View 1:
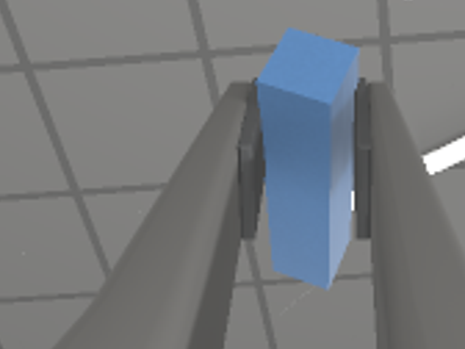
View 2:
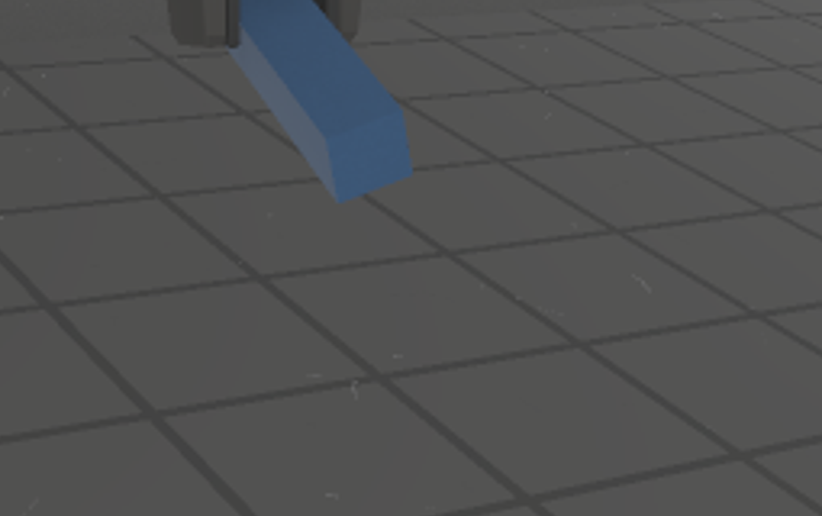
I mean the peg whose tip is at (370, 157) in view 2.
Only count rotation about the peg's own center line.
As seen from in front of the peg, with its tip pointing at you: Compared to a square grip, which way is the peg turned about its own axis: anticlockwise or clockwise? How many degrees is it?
21° anticlockwise
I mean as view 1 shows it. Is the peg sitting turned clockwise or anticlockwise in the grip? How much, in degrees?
21° clockwise
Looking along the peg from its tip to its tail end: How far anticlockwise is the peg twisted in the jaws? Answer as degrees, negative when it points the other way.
21
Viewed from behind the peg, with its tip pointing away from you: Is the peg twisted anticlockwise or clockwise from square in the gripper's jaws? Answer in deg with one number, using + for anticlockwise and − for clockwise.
-21
